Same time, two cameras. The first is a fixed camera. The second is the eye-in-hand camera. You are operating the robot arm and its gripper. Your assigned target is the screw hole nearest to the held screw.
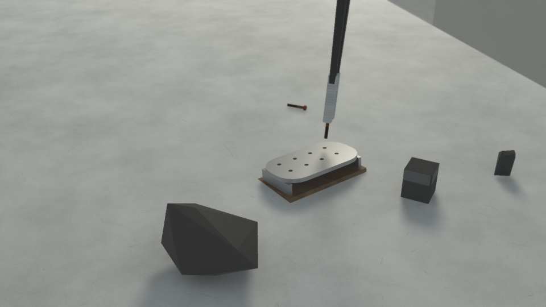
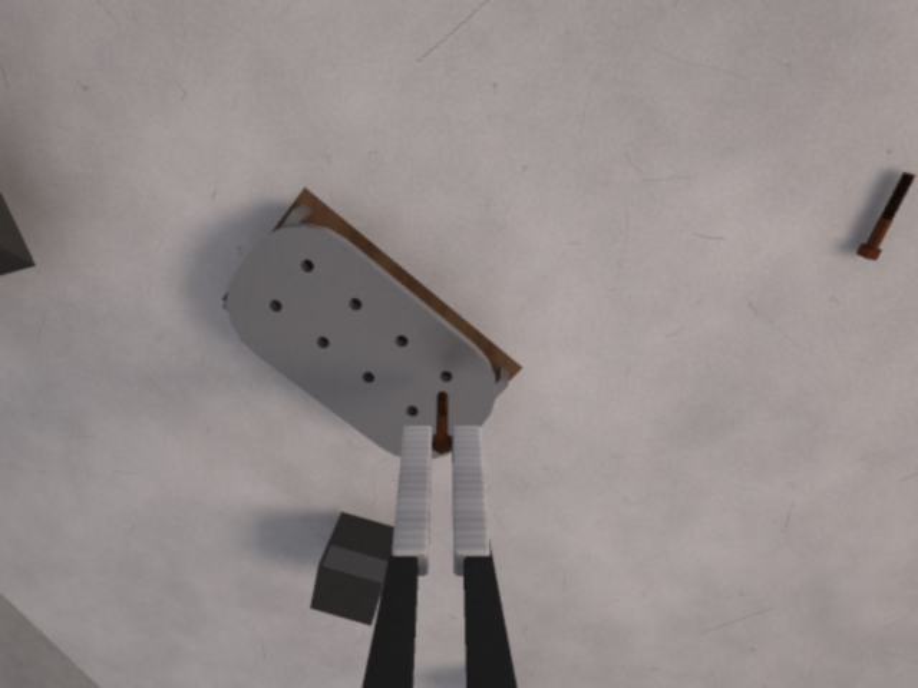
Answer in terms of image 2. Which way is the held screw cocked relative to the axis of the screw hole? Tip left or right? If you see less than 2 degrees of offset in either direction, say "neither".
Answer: Left

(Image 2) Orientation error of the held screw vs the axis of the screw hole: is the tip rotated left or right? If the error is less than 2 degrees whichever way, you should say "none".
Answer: Left

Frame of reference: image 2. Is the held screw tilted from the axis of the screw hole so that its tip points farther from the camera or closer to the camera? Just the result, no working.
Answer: Closer

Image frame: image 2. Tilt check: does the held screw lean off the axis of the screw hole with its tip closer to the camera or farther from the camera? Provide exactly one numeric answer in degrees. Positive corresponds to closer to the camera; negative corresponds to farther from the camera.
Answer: +5.4

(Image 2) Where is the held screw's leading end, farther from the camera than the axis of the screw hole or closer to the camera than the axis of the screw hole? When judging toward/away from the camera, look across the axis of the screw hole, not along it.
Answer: Farther
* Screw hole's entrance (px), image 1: [324, 147]
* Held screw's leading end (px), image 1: [325, 138]
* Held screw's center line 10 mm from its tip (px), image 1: [327, 126]
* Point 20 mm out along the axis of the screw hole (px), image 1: [324, 125]
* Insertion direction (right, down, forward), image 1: [0.05, 0.91, 0.41]
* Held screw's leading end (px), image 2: [442, 395]
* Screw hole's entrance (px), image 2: [446, 376]
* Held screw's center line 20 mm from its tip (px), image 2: [442, 444]
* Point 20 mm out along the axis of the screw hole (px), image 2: [437, 413]
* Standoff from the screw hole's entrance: 0.89 cm
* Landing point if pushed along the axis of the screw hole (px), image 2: [446, 380]
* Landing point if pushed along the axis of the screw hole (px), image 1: [325, 148]
